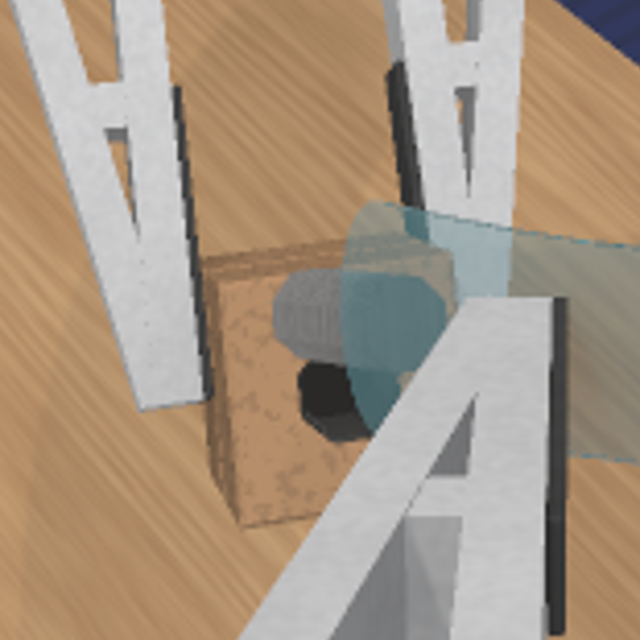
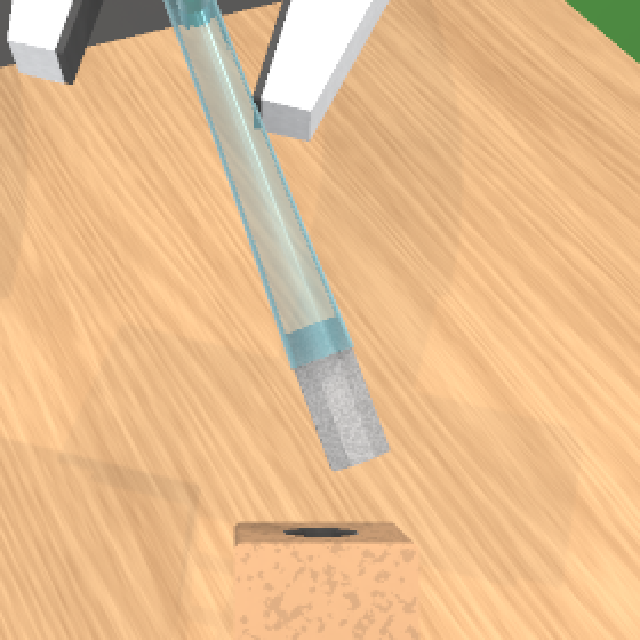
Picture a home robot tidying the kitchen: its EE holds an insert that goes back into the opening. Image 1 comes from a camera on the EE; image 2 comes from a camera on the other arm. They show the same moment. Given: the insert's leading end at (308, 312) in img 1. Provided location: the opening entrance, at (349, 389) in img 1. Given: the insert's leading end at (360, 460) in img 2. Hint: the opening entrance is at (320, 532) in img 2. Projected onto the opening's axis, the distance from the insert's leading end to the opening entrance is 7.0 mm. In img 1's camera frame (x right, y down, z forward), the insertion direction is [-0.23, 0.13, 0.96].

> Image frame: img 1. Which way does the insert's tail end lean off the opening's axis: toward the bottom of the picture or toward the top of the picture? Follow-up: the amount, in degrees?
Up, 1°

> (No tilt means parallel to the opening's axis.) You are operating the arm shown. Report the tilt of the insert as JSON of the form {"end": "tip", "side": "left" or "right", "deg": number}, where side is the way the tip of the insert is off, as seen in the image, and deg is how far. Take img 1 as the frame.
{"end": "tip", "side": "left", "deg": 20}

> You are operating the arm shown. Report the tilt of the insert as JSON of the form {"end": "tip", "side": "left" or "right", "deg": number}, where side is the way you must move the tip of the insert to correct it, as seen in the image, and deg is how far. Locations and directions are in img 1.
{"end": "tip", "side": "right", "deg": 20}

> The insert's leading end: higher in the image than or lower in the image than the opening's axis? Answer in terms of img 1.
Higher

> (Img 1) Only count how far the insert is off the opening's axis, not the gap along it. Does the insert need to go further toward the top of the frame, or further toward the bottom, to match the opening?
Further toward the bottom

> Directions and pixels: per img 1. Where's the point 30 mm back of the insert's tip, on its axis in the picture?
(576, 346)

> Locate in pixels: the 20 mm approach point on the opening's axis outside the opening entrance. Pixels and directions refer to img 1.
(401, 433)

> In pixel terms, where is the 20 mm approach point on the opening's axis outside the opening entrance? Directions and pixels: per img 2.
(320, 315)

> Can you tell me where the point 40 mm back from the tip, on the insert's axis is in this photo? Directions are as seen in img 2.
(201, 33)

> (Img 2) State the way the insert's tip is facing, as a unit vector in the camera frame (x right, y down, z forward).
[0.35, 0.94, -0.01]

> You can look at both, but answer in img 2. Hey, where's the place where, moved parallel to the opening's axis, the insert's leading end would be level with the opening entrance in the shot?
(360, 541)

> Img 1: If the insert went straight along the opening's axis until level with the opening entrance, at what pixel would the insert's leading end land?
(294, 302)
